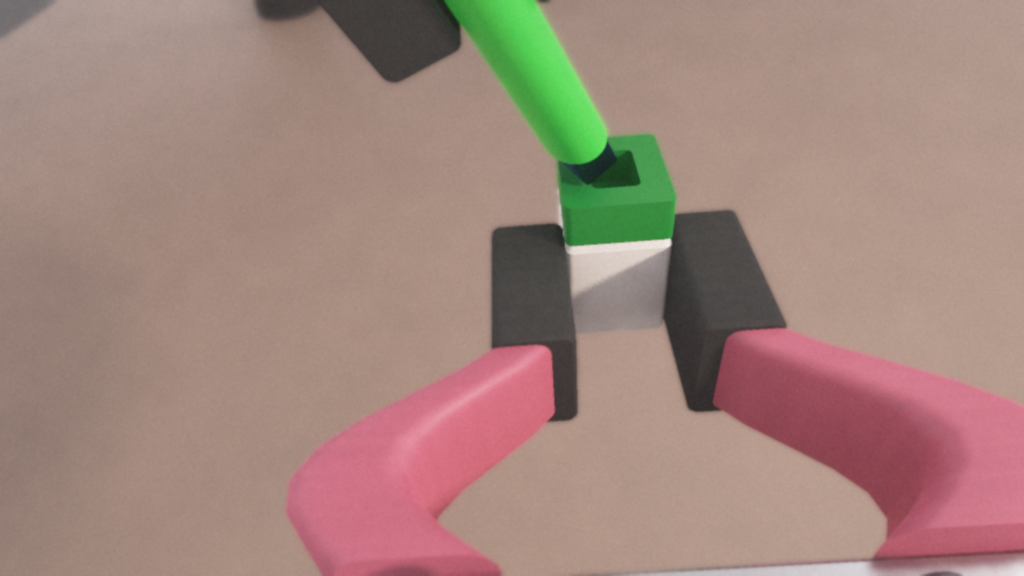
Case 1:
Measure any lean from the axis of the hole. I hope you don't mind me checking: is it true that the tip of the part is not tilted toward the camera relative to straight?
Yes

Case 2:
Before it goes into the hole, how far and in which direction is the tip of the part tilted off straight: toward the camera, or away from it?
16° away from the camera

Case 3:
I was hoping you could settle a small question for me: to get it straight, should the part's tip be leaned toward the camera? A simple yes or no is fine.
Yes

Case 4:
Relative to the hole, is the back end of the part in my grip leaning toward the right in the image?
No

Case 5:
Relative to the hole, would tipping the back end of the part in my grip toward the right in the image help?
Yes

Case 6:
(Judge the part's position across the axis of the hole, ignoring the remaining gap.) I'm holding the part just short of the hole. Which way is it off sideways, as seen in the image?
Left.

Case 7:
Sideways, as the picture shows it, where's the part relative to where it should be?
Too far left

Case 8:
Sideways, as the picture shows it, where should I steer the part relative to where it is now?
Further right

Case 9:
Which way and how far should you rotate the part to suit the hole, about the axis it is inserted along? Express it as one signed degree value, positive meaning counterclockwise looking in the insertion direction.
-25°

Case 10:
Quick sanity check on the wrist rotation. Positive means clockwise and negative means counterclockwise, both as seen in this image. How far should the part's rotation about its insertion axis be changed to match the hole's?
25°

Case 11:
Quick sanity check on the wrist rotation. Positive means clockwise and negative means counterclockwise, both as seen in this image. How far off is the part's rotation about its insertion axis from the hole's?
-25°
